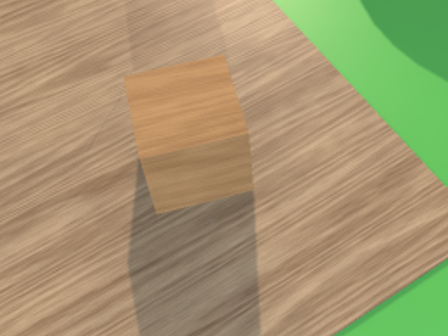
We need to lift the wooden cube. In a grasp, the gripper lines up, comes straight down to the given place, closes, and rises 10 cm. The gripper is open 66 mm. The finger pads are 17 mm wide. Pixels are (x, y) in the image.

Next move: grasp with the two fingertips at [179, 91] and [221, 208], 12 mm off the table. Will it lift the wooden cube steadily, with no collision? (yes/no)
yes
